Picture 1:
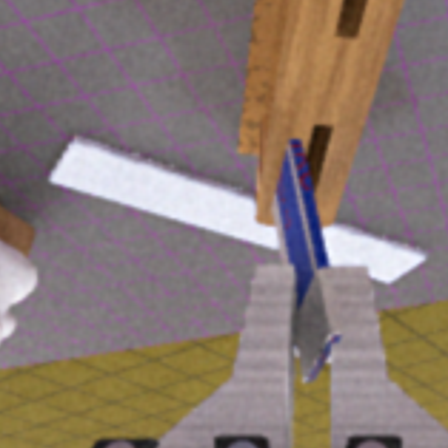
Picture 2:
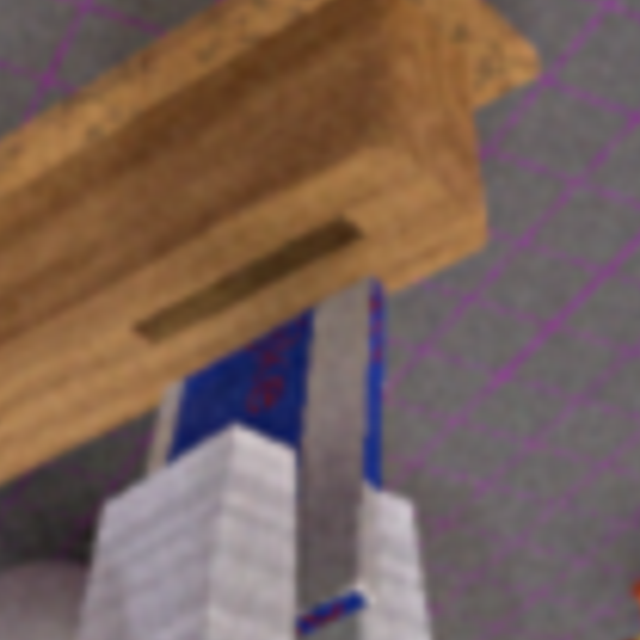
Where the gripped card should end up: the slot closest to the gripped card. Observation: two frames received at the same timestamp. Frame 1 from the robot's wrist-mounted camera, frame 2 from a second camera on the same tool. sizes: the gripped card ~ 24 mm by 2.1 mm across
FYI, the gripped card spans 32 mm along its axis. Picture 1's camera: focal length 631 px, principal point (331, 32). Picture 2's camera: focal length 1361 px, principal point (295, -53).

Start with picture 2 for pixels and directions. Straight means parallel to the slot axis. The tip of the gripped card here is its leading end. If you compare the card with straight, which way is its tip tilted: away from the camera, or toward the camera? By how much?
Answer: Away from the camera, 12 degrees
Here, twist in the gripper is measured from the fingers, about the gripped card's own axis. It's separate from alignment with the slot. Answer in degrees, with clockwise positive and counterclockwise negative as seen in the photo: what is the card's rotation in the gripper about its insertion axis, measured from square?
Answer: +11°
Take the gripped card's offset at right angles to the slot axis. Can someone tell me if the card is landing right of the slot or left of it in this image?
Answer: It's landing right of it.
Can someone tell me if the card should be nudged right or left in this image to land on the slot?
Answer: It should be nudged left.
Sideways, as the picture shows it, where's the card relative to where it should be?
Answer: Too far right
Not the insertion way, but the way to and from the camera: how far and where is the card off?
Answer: 4.7 mm too far from the camera
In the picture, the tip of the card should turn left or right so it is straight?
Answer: left
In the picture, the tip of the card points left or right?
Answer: right
